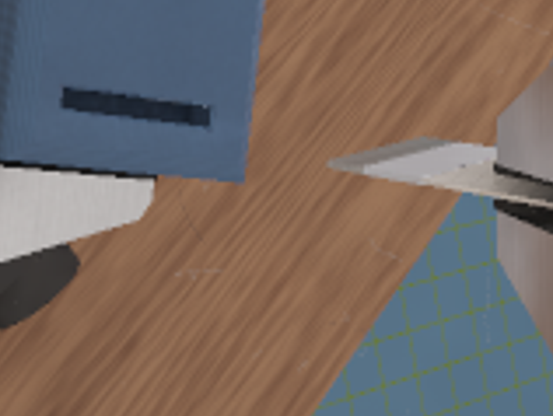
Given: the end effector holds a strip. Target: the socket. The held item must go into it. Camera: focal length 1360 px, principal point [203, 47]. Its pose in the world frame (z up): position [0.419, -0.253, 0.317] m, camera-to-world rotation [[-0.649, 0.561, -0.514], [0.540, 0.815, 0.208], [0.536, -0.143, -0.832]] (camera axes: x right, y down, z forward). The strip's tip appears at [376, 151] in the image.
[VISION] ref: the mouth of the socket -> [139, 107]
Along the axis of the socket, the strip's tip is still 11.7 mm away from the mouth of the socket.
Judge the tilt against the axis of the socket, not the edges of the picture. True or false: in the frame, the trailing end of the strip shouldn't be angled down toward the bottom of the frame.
True
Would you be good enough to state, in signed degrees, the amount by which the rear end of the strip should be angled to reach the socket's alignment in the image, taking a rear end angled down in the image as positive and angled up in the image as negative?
-3°
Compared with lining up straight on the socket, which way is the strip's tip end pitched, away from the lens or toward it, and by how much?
Toward the lens, 15°
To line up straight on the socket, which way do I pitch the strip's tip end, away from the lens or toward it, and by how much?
Away from the lens, 15°
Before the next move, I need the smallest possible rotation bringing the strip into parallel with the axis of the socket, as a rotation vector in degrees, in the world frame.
[12, 9, -2]
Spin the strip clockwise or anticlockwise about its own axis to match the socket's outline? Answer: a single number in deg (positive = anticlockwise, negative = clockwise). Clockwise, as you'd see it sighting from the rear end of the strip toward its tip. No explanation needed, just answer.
-13
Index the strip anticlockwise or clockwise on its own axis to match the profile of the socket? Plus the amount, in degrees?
13° clockwise
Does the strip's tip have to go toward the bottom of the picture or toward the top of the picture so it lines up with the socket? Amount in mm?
1.8 mm up
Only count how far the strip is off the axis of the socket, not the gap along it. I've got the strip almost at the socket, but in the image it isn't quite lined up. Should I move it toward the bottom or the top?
top
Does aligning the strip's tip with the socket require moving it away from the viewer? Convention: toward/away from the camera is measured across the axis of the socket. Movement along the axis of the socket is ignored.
No
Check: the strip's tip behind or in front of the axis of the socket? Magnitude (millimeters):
18.2 mm behind
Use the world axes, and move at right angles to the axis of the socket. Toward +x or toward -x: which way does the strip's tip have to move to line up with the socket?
+x
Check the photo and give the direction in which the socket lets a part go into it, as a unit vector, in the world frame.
[-0.12, -0.09, -0.99]
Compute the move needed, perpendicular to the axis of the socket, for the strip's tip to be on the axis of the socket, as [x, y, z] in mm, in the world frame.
[12.5, -13.3, -0.2]
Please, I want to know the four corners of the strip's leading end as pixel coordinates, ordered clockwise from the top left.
[326, 160], [423, 136], [423, 143], [326, 167]
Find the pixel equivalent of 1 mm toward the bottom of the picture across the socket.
11.0
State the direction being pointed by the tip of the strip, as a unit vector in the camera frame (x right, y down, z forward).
[-0.70, -0.08, 0.71]
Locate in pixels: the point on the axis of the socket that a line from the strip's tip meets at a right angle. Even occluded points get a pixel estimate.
[205, 113]
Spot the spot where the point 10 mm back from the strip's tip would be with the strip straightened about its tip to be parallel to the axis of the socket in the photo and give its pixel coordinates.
[450, 159]
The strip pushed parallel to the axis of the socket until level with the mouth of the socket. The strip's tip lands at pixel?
[302, 143]
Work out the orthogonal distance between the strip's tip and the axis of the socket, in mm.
18.3
